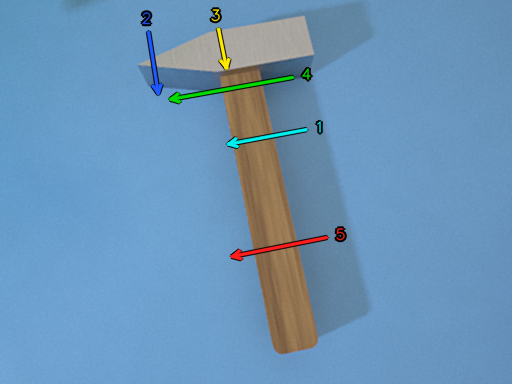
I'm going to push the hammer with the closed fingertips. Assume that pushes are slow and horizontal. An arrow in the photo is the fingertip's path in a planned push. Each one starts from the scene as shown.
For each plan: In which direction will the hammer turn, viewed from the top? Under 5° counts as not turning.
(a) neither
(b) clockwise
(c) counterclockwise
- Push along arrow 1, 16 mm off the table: b
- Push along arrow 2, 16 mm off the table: c
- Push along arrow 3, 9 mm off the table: c
